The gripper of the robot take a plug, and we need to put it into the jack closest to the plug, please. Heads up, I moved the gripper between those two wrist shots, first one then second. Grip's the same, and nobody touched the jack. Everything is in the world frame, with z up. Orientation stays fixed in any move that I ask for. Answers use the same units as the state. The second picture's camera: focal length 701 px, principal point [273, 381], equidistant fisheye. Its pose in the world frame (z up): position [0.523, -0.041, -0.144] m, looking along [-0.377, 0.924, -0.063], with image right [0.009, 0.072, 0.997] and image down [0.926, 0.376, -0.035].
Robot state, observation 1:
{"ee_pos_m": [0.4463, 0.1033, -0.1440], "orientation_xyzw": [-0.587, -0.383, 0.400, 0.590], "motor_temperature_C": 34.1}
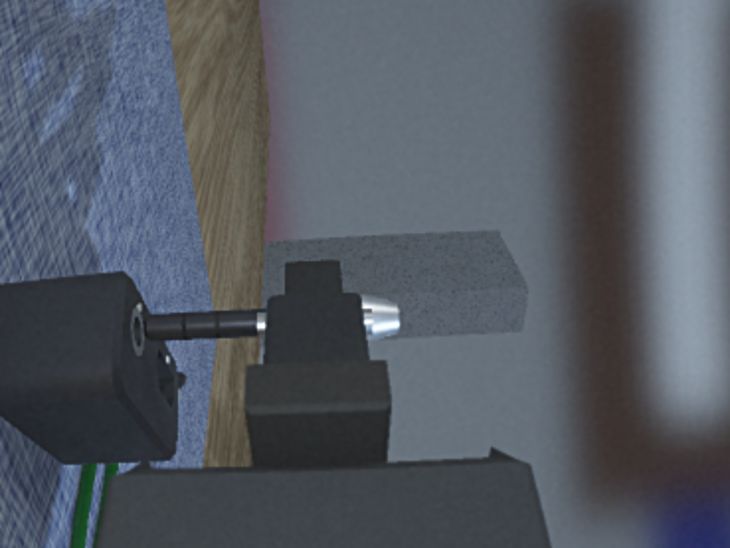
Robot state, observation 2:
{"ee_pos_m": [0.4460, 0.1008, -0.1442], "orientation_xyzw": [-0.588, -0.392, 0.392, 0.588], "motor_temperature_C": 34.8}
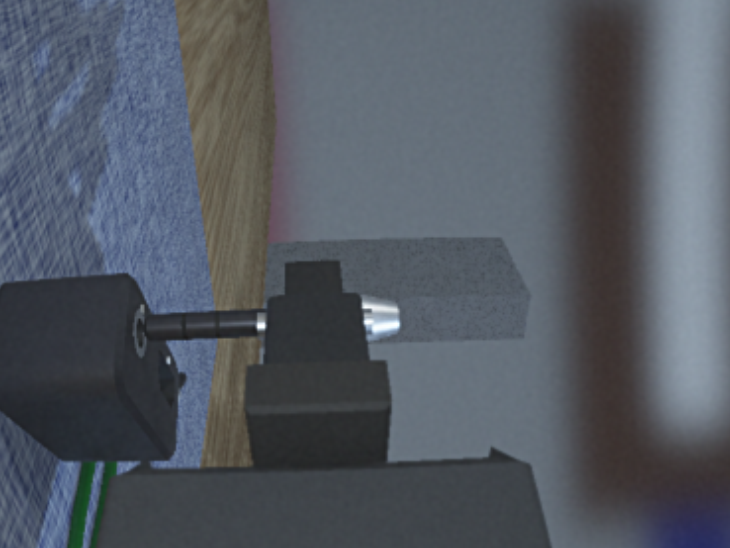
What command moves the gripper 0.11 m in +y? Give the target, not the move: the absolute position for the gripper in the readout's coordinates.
[0.4460, 0.2108, -0.1442]

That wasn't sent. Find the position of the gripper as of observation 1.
[0.4463, 0.1033, -0.1440]
